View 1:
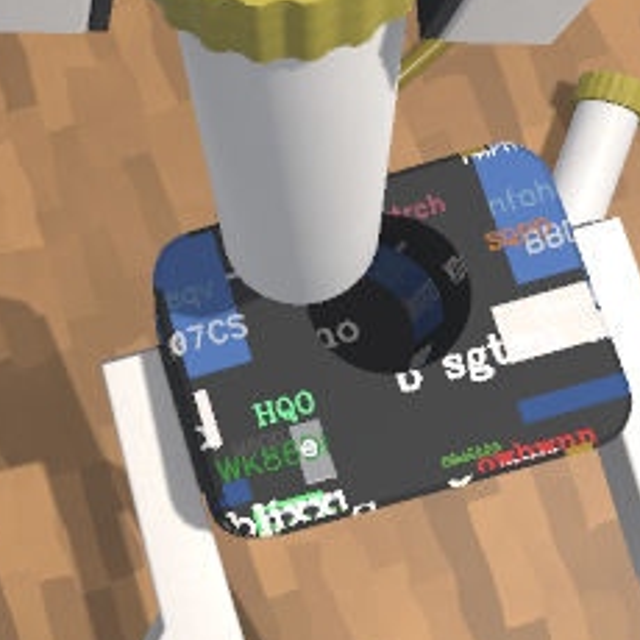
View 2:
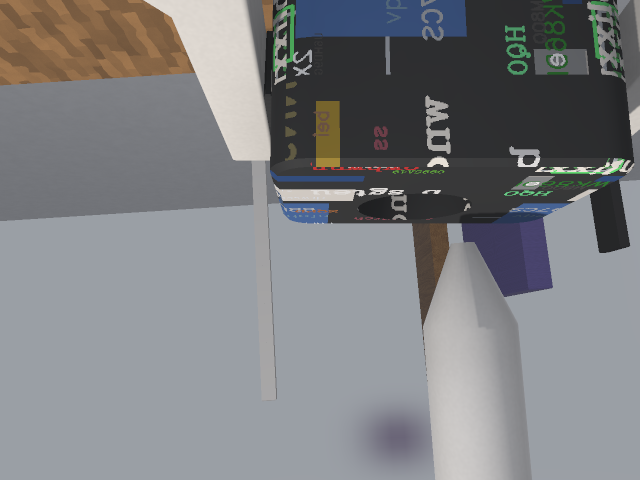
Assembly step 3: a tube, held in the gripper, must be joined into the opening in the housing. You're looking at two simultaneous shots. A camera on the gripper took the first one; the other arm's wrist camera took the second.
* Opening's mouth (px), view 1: [387, 293]
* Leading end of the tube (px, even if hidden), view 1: [301, 268]
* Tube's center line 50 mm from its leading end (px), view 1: [295, 128]
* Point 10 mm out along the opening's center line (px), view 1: [399, 279]
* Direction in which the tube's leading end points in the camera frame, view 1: [0.21, 0.27, 0.94]
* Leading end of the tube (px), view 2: [462, 242]
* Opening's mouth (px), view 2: [413, 208]
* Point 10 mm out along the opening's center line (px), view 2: [415, 258]
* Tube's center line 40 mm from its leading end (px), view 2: [479, 442]
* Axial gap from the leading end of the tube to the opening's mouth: 6 mm
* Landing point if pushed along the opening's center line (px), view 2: [461, 214]
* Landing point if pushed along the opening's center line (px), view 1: [297, 276]

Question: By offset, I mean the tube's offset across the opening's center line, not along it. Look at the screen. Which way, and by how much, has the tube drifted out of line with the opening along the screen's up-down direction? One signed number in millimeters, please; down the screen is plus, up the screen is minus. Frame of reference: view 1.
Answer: -3 mm

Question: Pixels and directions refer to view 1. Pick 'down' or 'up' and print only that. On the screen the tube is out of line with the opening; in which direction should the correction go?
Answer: down

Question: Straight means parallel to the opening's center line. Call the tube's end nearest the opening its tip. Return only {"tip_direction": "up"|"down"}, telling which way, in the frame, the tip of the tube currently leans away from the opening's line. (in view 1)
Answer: {"tip_direction": "down"}

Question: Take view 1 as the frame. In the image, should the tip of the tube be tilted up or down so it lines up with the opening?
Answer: up

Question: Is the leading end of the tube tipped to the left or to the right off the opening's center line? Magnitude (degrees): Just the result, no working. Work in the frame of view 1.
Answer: Right, 6°

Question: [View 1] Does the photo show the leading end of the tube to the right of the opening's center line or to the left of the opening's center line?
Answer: Left

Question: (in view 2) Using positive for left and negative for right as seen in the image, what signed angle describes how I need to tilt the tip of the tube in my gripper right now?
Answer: -2°

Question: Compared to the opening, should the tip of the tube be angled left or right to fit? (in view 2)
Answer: Right.
